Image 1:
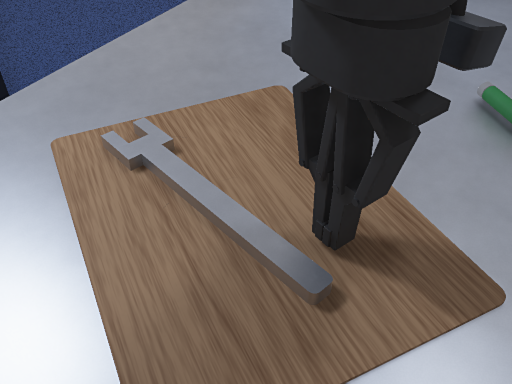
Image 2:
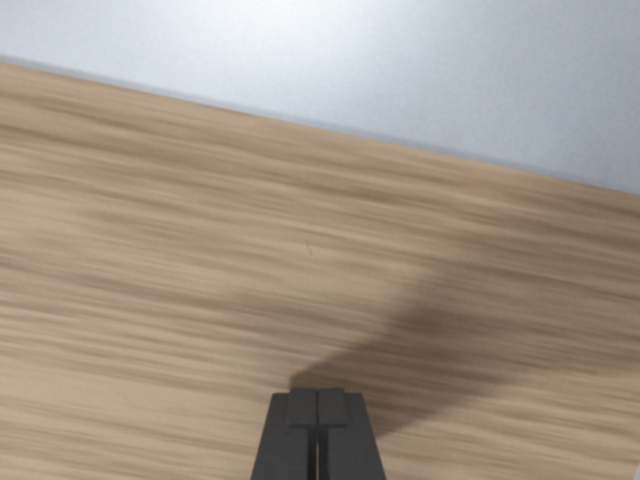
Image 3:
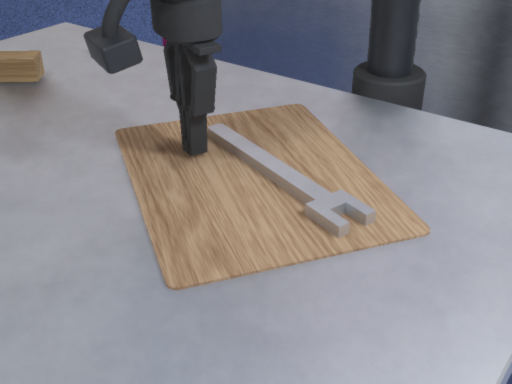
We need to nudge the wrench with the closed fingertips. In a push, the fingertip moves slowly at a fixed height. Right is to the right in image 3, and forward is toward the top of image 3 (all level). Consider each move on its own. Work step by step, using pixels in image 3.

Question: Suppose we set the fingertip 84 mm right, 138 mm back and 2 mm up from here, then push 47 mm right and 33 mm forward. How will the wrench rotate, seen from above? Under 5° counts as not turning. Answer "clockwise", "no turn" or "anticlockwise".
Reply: Center of mass: [282, 174]
Path: [283, 224] to [337, 202]
Looking along the push, its line passes 67 mm right of the center of mass.
Pushing on the right turns it counterclockwise.
Answer: anticlockwise

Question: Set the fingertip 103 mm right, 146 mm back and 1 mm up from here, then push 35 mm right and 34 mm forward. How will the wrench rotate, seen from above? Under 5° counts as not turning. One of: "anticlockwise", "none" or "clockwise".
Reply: Center of mass: [282, 174]
Path: [307, 230] to [346, 207]
Looking along the push, its line passes 77 mm right of the center of mass.
Pushing on the right turns it counterclockwise.
Answer: anticlockwise

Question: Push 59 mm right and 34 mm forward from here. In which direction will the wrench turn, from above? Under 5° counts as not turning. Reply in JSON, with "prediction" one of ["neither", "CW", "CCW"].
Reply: Center of mass: [282, 174]
Path: [195, 149] to [253, 134]
Looking along the push, its line passes 90 mm left of the center of mass.
Pushing on the left turns it clockwise.
Answer: {"prediction": "CW"}

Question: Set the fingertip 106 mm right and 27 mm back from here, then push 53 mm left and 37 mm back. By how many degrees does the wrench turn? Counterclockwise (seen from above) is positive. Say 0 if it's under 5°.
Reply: Center of mass: [282, 174]
Path: [301, 161] to [247, 181]
Looking along the push, its line passes 10 mm right of the center of mass.
Pushing on the right turns it counterclockwise.
Answer: 22

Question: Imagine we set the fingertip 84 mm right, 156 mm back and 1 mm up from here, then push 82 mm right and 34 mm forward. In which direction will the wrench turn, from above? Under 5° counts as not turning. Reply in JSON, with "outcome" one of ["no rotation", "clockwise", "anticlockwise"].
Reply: Center of mass: [282, 174]
Path: [285, 238] to [381, 214]
Looking along the push, its line passes 94 mm right of the center of mass.
Pushing on the right turns it counterclockwise.
Answer: {"outcome": "anticlockwise"}
